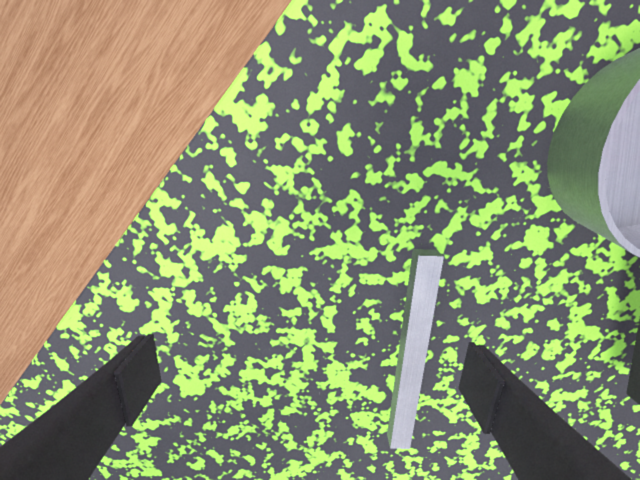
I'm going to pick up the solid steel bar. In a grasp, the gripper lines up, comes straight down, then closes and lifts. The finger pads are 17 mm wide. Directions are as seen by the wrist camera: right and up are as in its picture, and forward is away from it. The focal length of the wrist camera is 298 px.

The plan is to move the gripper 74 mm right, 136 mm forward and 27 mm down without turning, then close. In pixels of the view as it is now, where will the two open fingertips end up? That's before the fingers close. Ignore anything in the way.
(358, 321) and (474, 324)

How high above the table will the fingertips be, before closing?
7 mm

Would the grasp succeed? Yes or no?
Yes
